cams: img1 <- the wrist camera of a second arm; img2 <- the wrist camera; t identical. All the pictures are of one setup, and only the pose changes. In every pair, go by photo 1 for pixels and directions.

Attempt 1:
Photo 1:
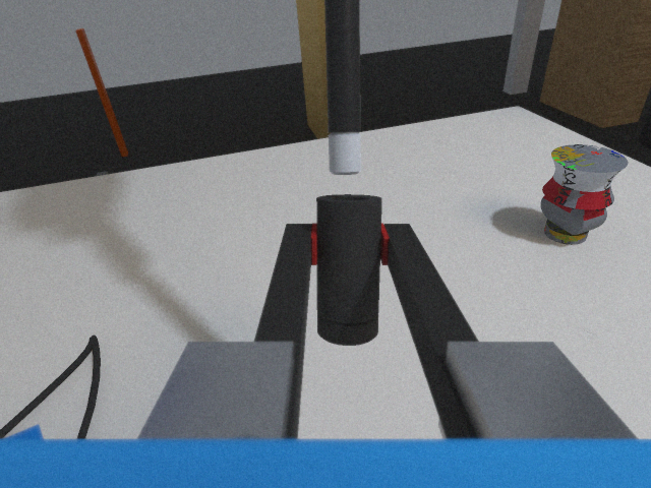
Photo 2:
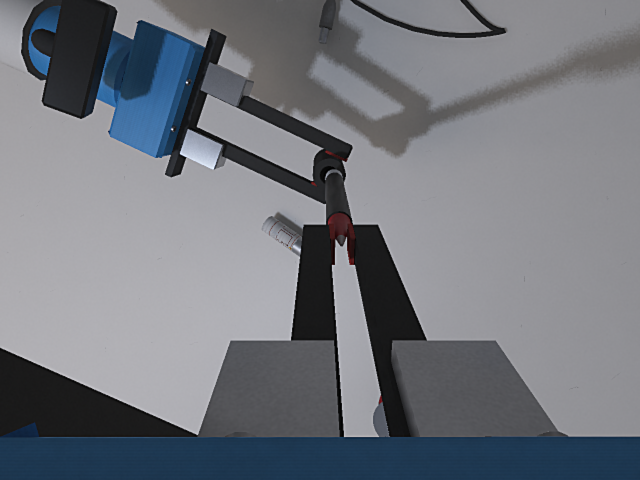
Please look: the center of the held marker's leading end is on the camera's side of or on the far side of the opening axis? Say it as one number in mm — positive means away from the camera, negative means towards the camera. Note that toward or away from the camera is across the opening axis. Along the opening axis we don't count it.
2.6
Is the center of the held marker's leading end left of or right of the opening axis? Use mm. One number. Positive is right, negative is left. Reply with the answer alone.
-1.6
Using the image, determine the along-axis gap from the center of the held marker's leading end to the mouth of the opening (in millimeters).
8.5 mm

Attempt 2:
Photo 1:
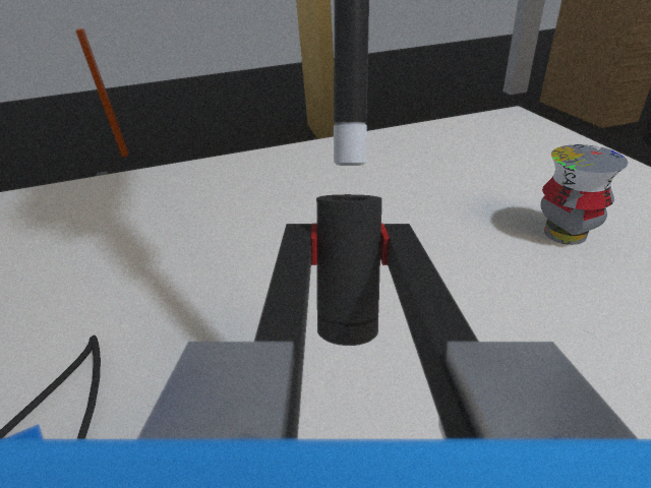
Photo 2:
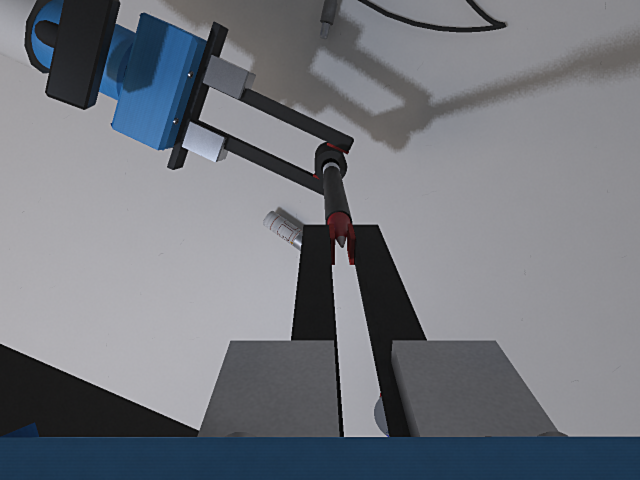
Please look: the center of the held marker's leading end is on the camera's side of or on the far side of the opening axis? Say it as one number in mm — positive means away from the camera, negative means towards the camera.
0.0
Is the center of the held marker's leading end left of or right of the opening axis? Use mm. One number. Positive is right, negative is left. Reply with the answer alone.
0.0
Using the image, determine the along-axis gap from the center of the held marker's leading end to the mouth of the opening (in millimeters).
11.7 mm

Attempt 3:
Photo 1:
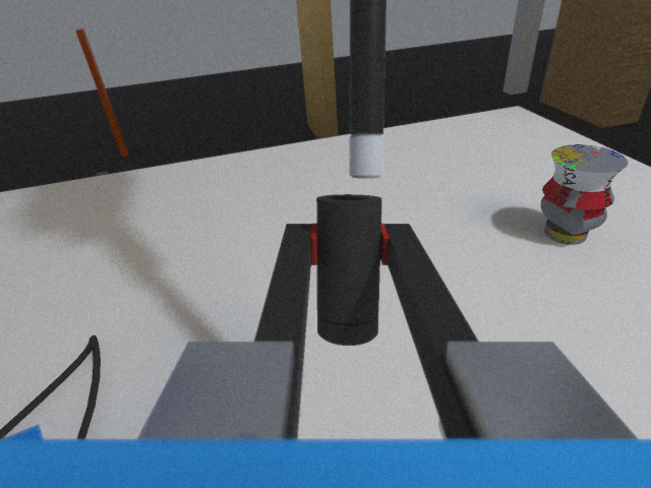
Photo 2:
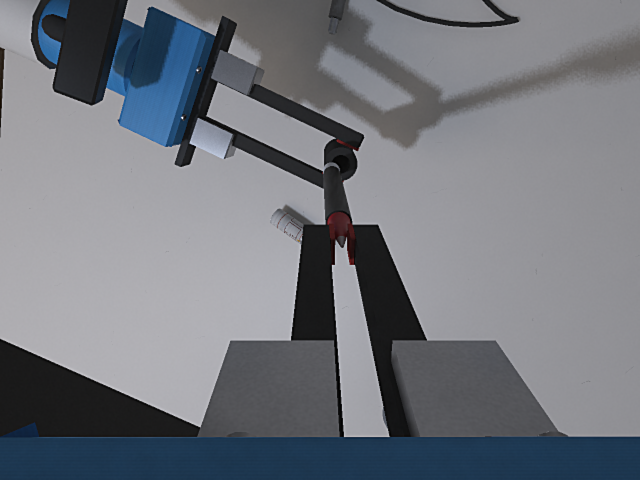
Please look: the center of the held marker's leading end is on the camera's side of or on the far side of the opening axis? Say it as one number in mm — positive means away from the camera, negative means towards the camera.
-4.7
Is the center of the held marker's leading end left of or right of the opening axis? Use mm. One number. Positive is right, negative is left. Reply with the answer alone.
5.7
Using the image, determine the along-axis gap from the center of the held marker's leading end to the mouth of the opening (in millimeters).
7.7 mm

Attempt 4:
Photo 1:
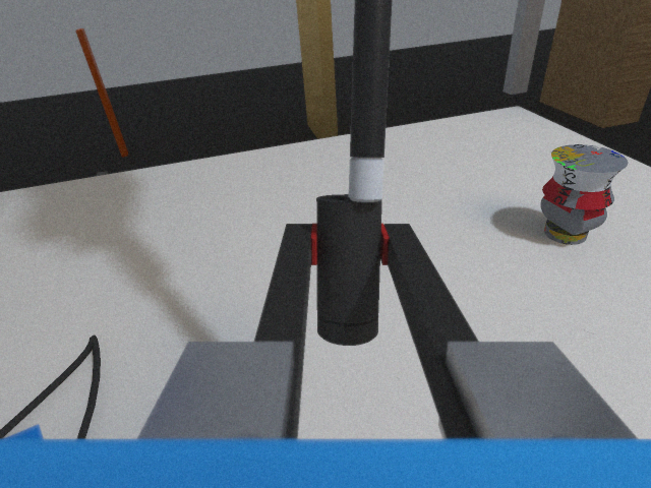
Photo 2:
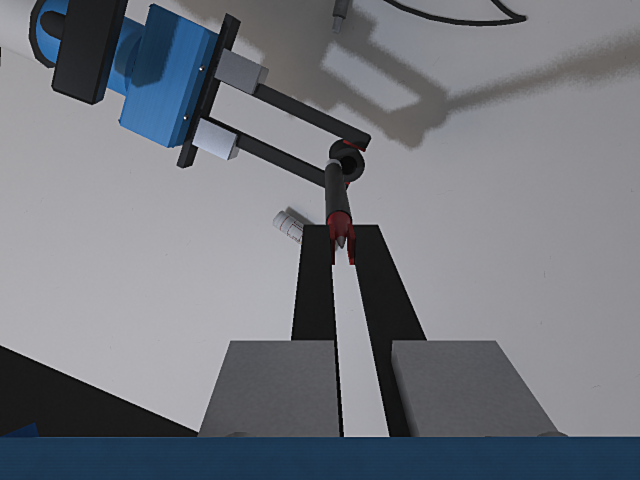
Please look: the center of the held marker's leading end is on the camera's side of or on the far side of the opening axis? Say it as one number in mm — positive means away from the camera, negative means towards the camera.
-8.5
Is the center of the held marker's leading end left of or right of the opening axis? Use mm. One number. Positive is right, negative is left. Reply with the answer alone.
5.5
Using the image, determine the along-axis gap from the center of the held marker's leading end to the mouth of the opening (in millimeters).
0.2 mm

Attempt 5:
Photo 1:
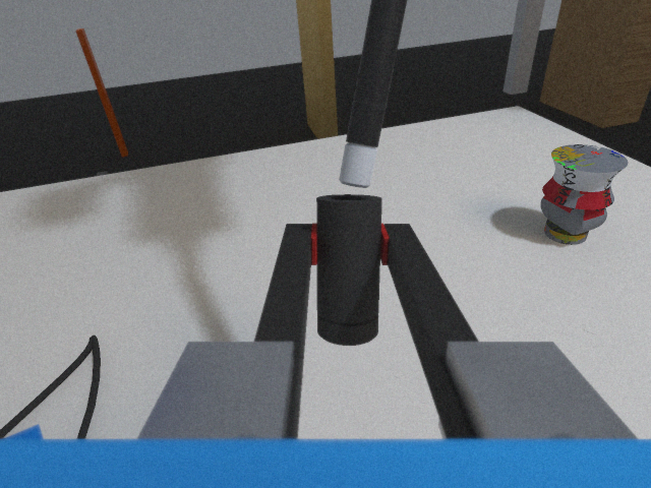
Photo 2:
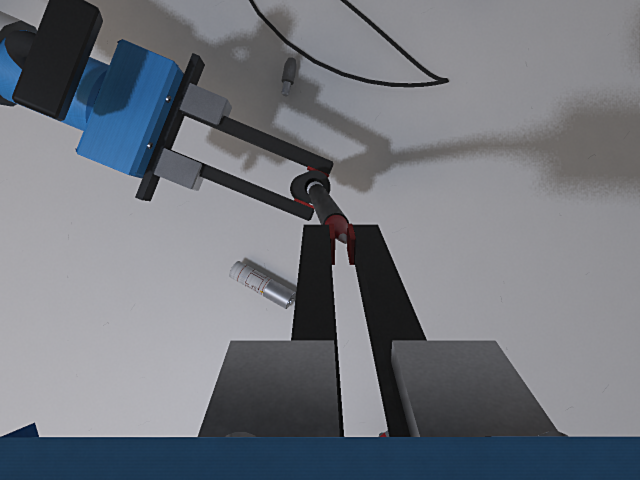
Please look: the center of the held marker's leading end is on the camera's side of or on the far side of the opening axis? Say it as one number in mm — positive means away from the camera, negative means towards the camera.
0.8
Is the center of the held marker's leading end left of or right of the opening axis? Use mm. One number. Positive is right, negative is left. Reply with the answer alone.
1.7
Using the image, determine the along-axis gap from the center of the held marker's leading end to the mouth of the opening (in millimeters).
4.5 mm

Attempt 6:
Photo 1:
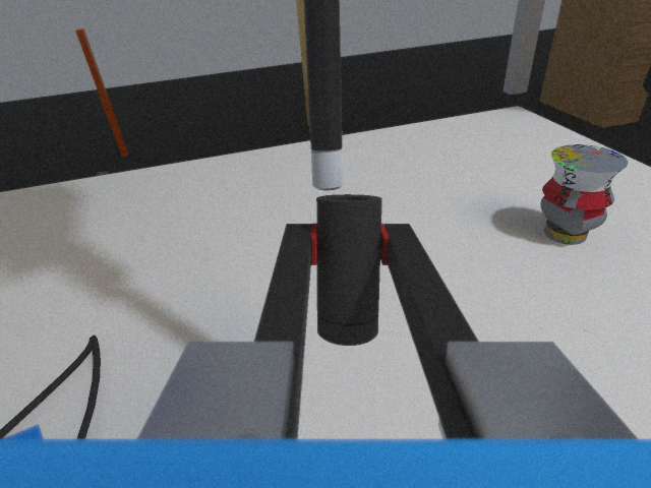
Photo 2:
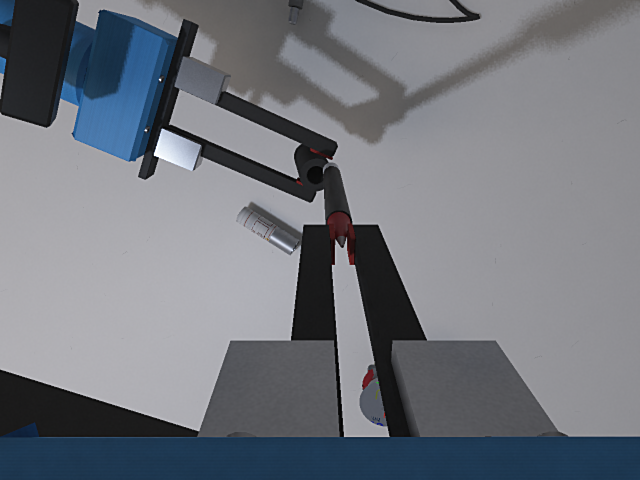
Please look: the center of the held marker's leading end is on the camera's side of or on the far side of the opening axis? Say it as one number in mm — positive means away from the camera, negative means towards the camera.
7.1
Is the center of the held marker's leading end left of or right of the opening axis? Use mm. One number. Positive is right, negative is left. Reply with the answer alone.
-7.9
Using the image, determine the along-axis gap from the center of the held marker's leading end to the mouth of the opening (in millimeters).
3.2 mm
